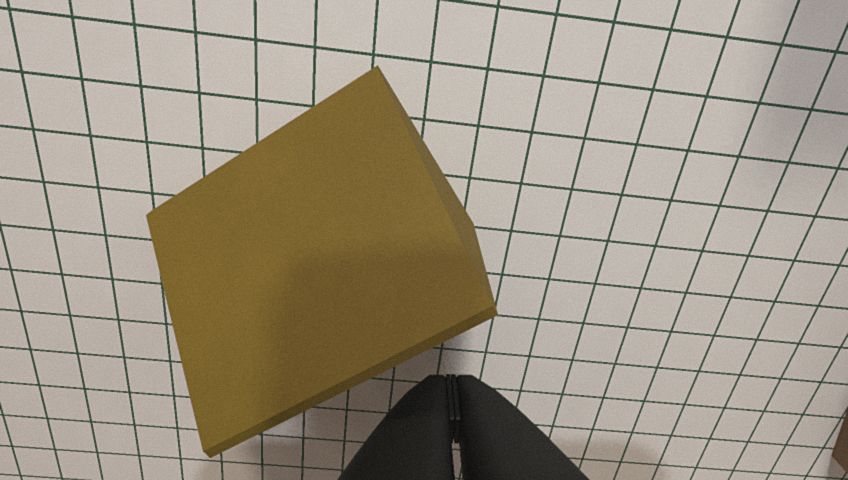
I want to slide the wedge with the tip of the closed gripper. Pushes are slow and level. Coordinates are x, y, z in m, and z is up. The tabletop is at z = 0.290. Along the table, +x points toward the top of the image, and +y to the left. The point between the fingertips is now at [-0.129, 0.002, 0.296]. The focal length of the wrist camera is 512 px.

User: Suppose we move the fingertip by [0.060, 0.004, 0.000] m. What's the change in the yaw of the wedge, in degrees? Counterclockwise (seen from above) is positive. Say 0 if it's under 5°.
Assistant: 47
